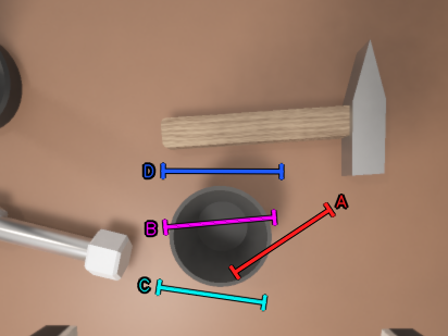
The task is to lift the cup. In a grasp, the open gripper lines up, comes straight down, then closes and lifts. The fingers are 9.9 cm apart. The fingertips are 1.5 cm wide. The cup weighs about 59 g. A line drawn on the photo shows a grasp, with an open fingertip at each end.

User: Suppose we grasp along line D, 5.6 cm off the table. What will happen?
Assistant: The fingers miss it, and close on air.
